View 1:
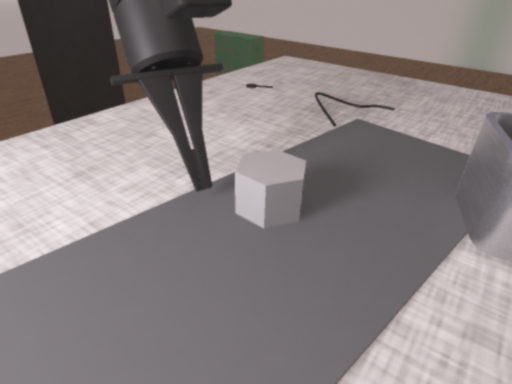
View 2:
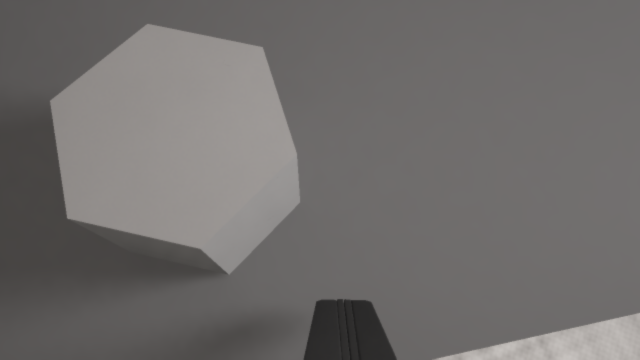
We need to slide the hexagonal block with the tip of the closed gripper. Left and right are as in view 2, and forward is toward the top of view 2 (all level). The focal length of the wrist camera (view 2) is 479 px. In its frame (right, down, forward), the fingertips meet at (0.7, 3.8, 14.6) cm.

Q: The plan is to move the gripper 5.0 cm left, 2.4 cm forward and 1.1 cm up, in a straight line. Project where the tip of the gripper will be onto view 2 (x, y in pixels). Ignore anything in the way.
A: (175, 219)

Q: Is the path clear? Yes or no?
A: No

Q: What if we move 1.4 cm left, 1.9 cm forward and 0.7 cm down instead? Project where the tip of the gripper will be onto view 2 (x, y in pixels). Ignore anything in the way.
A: (297, 248)

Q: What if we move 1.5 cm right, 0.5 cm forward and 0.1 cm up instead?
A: (391, 289)

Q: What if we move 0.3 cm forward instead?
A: (343, 294)

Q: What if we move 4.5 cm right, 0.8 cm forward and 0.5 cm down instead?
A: (481, 281)
